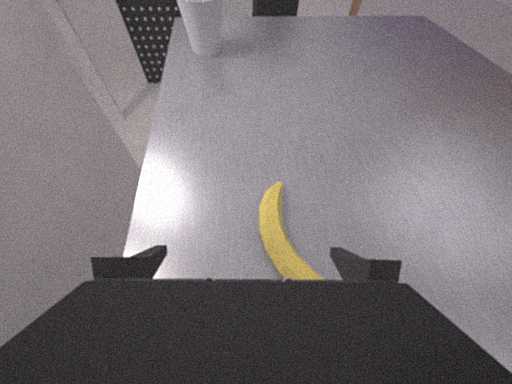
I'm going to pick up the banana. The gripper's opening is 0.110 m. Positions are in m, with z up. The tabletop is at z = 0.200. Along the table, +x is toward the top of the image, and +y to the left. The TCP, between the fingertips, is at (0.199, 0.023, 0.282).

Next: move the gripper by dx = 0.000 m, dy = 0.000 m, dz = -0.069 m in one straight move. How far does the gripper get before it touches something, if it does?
About 0.059 m
